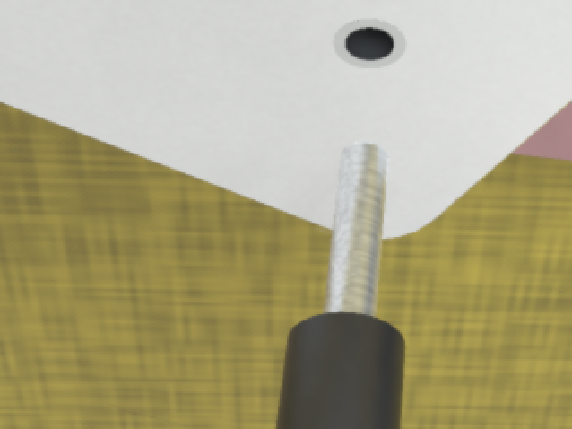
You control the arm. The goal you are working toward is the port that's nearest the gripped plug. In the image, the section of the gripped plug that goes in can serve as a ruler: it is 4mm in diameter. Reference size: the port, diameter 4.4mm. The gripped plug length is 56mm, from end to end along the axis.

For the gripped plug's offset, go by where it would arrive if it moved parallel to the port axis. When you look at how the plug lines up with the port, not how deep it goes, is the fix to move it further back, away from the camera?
No

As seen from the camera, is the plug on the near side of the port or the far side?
far
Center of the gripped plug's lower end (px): (365, 151)
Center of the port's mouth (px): (369, 43)
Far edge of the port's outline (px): (369, 60)
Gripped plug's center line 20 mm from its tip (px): (344, 368)
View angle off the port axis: 48°
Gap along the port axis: 0.011 m
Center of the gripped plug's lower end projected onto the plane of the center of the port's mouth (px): (369, 54)
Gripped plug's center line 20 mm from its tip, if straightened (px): (356, 368)
